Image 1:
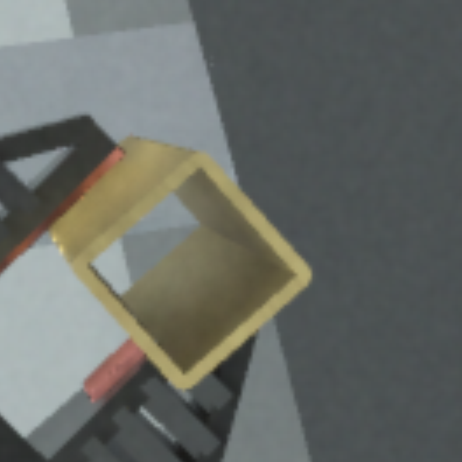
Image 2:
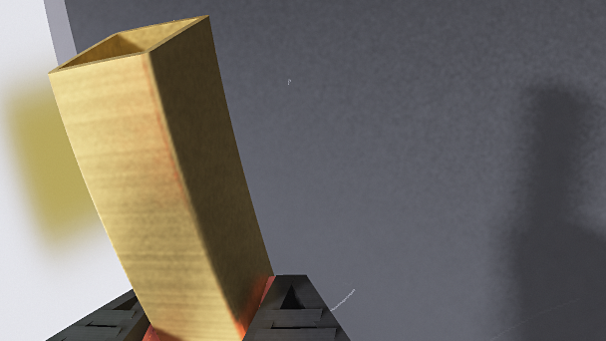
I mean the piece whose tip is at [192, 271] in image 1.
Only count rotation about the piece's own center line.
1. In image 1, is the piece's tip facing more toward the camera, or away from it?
Toward
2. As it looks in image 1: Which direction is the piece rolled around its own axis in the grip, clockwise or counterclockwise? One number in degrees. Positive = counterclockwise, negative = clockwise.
-3
